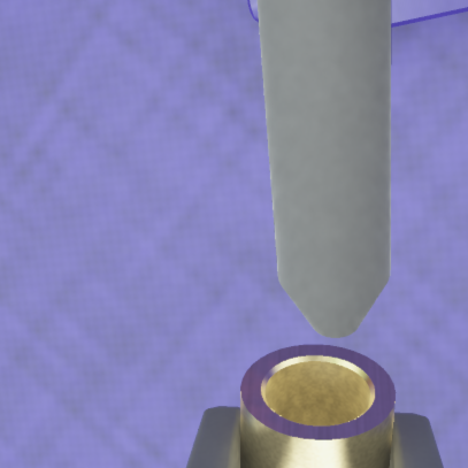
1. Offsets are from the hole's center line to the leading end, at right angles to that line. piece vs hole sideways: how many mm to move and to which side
1.7 mm, left

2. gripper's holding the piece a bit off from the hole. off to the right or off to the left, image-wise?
to the right

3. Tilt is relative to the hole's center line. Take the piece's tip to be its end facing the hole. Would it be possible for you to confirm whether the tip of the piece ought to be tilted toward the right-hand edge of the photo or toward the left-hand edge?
It ought to be tilted toward the left-hand edge.

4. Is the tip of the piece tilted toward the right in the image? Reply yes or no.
yes

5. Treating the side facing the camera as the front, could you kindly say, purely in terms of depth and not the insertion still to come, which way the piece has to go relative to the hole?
Toward the back

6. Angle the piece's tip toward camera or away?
toward
